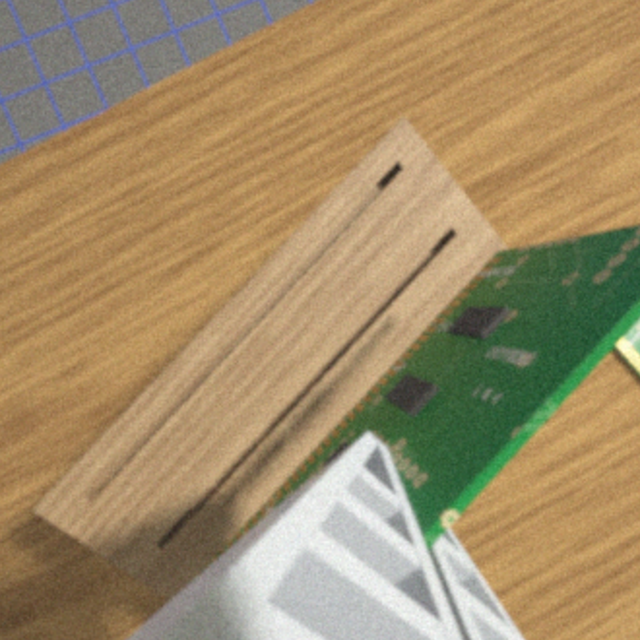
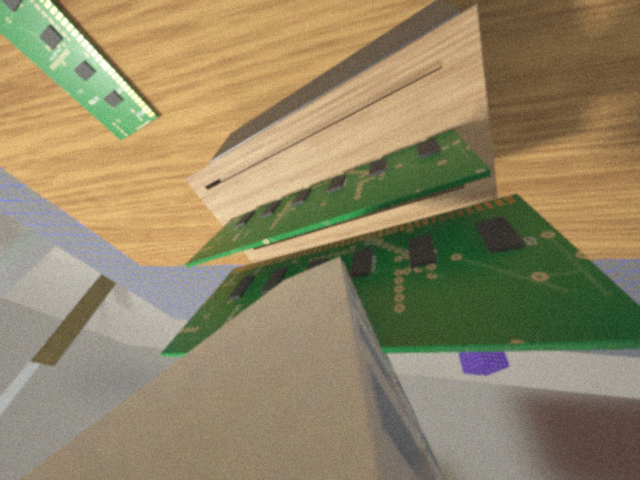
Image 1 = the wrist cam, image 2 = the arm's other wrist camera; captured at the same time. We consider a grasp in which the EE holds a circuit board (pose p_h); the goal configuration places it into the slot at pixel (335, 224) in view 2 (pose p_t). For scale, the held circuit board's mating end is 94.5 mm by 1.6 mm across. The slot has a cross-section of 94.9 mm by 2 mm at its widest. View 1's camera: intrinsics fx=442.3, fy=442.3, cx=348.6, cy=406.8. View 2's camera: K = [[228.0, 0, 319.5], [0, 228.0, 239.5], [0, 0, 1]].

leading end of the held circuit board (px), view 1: [316, 452]
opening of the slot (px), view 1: [307, 387]
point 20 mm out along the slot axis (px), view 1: [322, 404]
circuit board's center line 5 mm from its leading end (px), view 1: [322, 461]
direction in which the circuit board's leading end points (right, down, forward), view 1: [-0.26, -0.22, 0.94]
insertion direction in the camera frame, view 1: [-0.22, -0.19, 0.96]
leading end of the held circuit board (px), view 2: [335, 243]
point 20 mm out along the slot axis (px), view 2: [325, 254]
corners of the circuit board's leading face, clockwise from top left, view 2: [238, 266], [503, 196], [504, 202], [240, 269]
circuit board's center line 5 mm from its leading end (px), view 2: [332, 252]
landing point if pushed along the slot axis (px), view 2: [345, 210]
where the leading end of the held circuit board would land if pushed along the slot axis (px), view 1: [302, 424]
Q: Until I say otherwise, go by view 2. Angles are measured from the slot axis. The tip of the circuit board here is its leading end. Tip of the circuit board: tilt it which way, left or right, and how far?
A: 2° to the left
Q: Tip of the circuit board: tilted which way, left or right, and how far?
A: 2° to the right
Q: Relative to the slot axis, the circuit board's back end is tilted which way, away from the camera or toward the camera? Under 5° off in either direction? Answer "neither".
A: neither
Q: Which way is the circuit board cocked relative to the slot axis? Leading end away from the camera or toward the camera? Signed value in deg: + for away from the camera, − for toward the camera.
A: 3
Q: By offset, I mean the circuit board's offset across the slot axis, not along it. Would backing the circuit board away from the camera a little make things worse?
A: No
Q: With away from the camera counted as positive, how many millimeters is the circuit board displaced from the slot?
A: -8 mm
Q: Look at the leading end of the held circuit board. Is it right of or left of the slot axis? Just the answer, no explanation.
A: right
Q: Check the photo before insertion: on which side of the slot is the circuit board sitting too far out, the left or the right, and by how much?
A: The right, 2 mm
